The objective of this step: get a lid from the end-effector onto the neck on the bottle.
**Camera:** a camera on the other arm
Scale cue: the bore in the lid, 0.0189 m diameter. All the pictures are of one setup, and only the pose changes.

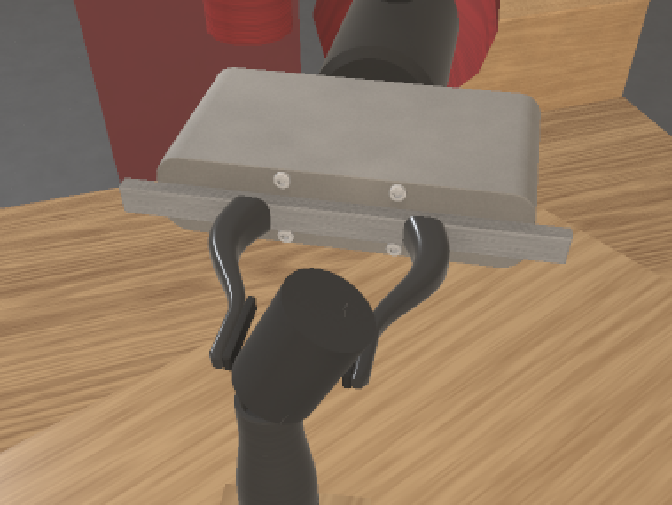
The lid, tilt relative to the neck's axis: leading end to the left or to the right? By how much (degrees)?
26 degrees left

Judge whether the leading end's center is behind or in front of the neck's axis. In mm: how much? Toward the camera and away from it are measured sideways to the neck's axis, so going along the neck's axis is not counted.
2 mm in front
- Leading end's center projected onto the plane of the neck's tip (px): [276, 403]
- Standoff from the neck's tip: 7 mm

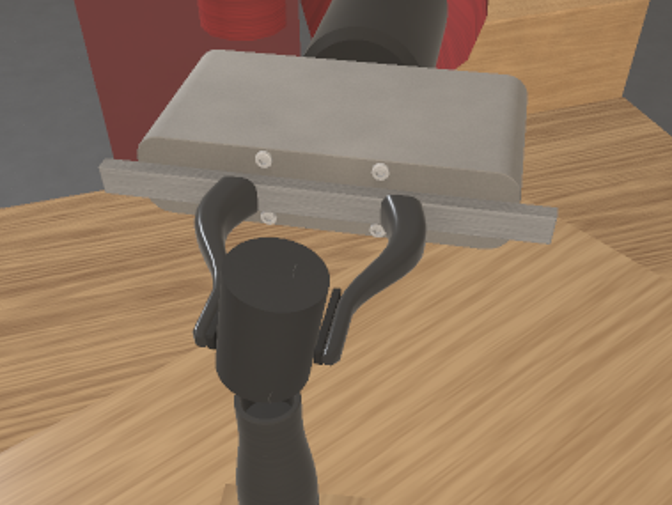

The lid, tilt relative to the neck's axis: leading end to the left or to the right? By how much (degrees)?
9 degrees left

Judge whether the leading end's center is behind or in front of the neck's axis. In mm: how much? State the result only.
0 mm
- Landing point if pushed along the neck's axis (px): [267, 399]
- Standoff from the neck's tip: 13 mm
